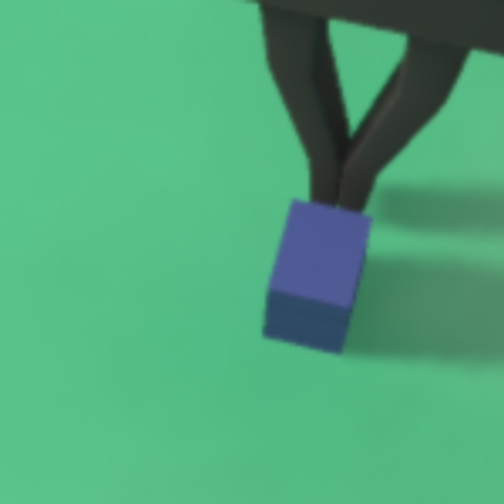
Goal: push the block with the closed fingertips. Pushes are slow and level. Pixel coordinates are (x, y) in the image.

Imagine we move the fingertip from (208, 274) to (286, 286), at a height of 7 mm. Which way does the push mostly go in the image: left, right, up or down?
right

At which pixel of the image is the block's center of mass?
(316, 277)

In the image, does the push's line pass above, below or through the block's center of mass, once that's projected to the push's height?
Through it

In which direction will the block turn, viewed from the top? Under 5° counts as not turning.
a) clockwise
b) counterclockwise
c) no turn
c
